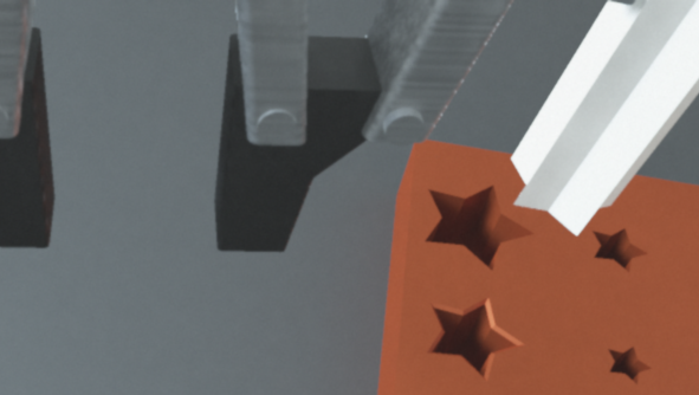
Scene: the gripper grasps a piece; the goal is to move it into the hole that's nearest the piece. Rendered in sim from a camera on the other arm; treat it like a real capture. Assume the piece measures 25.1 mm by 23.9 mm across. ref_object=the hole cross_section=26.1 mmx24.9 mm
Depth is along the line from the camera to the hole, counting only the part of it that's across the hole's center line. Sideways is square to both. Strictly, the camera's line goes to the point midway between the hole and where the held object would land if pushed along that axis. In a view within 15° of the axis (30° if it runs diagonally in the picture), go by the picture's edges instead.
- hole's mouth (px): [471, 334]
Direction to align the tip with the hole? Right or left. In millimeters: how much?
left, 1.6 mm
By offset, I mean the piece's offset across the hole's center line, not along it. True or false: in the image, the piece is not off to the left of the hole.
True
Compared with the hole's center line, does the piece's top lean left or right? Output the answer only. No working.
right
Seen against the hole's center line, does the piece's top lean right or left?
right
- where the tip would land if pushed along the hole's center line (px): [475, 338]
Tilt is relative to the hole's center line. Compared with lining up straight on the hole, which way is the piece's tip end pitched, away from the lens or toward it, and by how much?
Toward the lens, 5.1°
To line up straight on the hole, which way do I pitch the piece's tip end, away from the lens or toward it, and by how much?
Away from the lens, 5.1°
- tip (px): [553, 195]
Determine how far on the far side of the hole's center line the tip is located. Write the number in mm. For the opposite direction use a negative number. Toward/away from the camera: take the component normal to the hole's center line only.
-0.6
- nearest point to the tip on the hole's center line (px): [548, 190]
